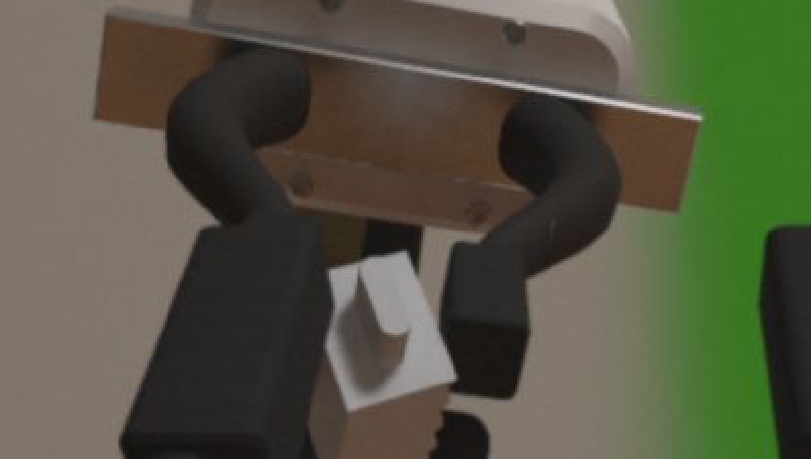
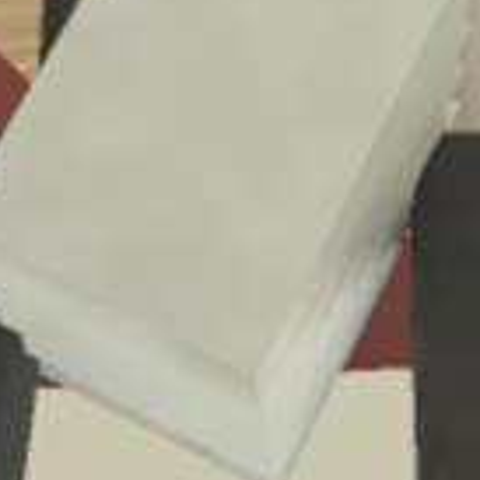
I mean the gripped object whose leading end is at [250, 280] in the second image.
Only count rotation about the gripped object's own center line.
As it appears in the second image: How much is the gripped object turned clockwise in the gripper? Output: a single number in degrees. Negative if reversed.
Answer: 26
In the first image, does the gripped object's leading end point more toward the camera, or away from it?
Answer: Toward
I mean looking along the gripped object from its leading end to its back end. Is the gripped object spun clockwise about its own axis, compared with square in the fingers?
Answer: No
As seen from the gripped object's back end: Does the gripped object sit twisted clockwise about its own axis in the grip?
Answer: Yes
